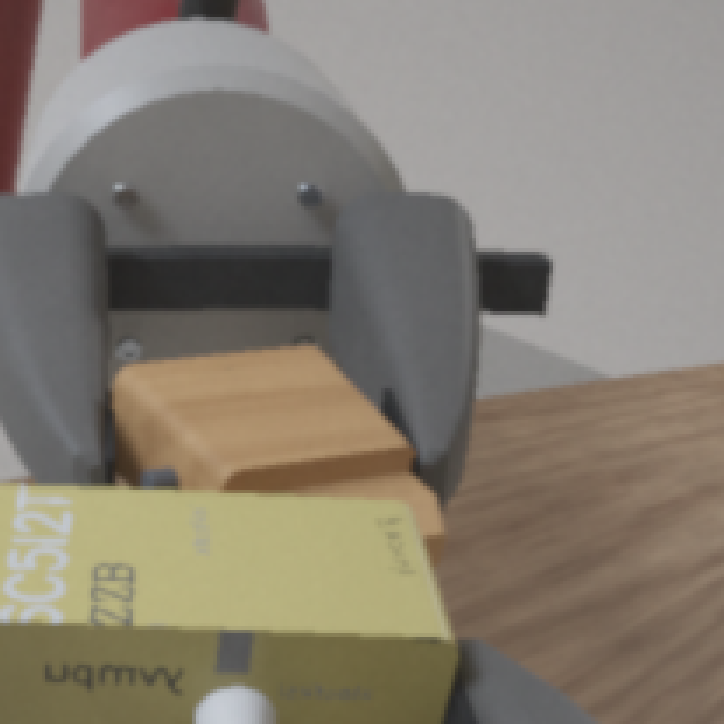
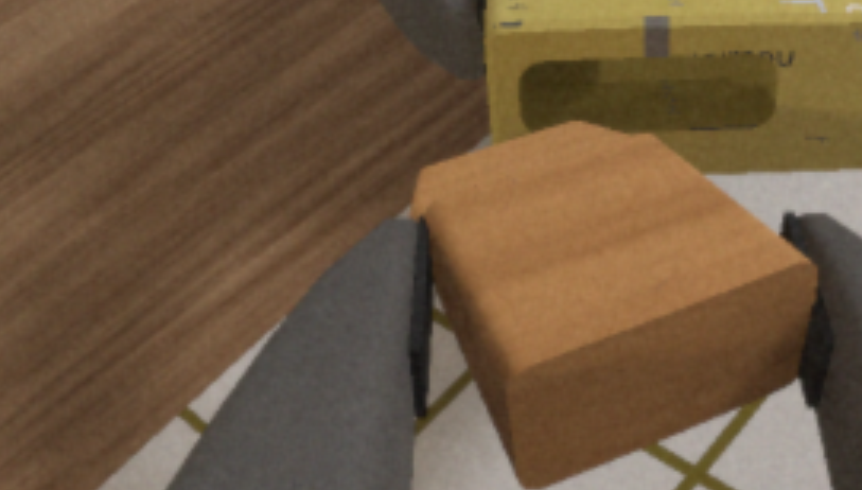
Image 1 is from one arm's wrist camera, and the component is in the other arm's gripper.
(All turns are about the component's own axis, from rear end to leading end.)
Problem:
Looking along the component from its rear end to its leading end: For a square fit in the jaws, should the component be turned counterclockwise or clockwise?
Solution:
clockwise

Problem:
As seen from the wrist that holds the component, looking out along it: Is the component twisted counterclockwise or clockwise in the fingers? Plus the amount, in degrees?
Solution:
5.1° counterclockwise

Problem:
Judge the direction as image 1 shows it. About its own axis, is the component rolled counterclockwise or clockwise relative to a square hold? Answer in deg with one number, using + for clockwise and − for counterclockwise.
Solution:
5.1

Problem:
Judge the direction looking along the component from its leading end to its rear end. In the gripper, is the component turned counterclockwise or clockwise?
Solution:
clockwise
